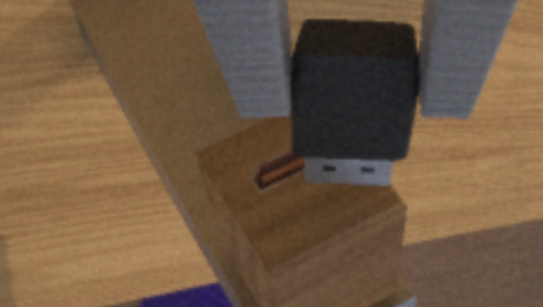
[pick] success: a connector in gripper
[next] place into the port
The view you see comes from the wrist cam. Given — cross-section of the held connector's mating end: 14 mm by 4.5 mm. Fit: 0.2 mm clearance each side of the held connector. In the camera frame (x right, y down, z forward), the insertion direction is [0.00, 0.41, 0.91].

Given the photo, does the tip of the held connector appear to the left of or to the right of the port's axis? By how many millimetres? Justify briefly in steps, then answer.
Tip at x=347, y=173, port at x=290, y=163
Gap along the axis ≈ 5.6 mm
Pushed straight in, it lands at x=347, y=192
Its miss has a component of 55.3 px to the right
Scale that way ≈ 5.7 px/mm
Offset = 55.3 / 5.7 = 9.7 mm
=> 9.7 mm right

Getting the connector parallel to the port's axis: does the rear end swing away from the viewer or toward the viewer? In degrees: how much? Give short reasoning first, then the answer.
Tip at x=347, y=173
30 mm back along its center line: x=358, y=43
If it were straight, that would be at x=345, y=47
The difference has a component of 4.0 px away from the viewer
At about 5.13 px/mm, that's 4.0 / 5.13 = 0.8 mm
Its rear end leans asin(0.8 / 30) = 2° that way, so its tip points toward the viewer
=> 2 degrees toward

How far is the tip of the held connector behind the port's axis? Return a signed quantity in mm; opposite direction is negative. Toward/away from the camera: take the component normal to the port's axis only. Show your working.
Tip at x=347, y=173, port at x=290, y=163
Gap along the axis ≈ 5.6 mm
Pushed straight in, it lands at x=347, y=192
Its miss has a component of 32.3 px toward the viewer
Scale that way ≈ 4.63 px/mm
Offset = 32.3 / 4.63 = 7.0 mm
=> -7.0

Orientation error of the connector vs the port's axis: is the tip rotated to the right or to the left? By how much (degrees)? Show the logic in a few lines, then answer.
Tip at x=347, y=173
30 mm back along its center line: x=358, y=43
If it were straight, that would be at x=345, y=47
The difference has a component of 12.6 px to the right
At about 7.38 px/mm, that's 12.6 / 7.38 = 1.7 mm
Its rear end leans asin(1.7 / 30) = 3° that way, so its tip points to the left
=> 3 degrees left

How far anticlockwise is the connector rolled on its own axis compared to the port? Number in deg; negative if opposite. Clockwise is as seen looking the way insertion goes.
-31

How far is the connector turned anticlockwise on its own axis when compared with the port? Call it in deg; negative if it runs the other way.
-31

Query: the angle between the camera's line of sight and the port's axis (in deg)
36

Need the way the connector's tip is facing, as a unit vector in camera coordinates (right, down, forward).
[-0.05, 0.44, 0.90]
